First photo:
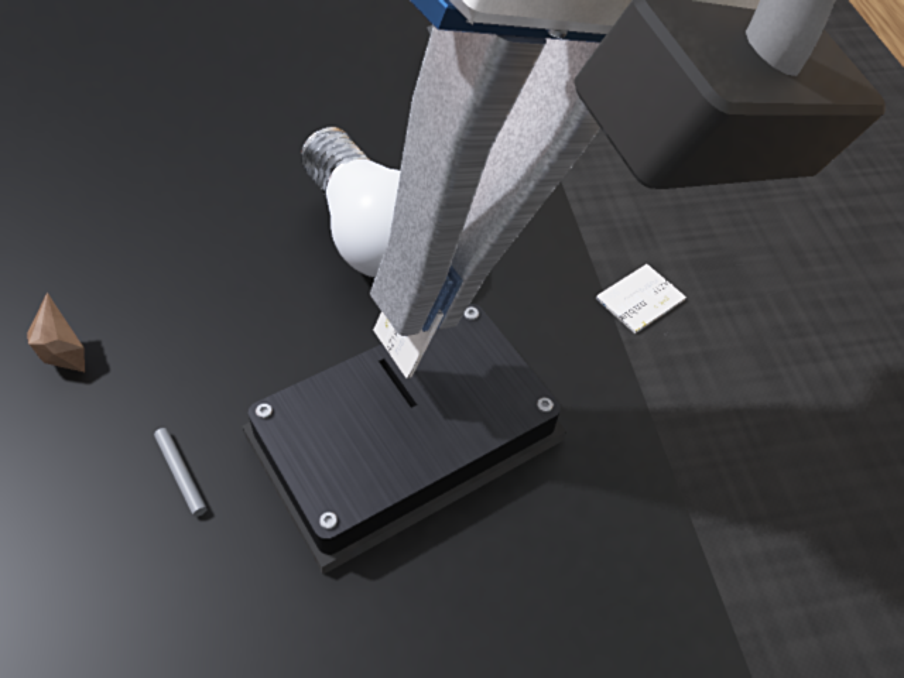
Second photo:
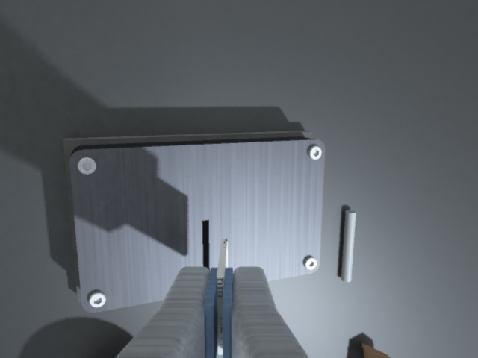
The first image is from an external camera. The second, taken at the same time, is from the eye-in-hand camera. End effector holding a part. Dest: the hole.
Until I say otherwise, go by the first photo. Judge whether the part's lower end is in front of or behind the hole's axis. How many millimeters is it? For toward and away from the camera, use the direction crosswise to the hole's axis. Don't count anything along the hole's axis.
0 mm
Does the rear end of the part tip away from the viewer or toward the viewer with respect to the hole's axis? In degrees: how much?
9° away
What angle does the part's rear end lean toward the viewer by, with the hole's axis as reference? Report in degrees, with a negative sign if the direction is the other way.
-9
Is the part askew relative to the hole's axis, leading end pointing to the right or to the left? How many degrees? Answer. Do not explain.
19° left
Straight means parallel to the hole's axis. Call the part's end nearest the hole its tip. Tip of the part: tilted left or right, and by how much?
Left by 19°
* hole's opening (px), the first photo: (397, 382)
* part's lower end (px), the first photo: (392, 353)
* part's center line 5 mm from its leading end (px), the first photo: (396, 344)
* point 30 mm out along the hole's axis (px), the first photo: (397, 334)
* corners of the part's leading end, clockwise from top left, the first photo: (373, 330), (378, 329), (411, 377), (406, 378)
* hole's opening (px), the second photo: (206, 249)
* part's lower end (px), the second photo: (224, 270)
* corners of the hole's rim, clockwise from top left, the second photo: (202, 220), (208, 219), (209, 277), (203, 278)
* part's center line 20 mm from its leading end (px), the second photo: (222, 296)
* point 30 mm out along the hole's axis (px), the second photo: (231, 281)
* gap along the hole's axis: 18 mm
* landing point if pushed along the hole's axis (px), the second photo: (209, 251)
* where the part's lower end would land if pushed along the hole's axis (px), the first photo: (392, 382)
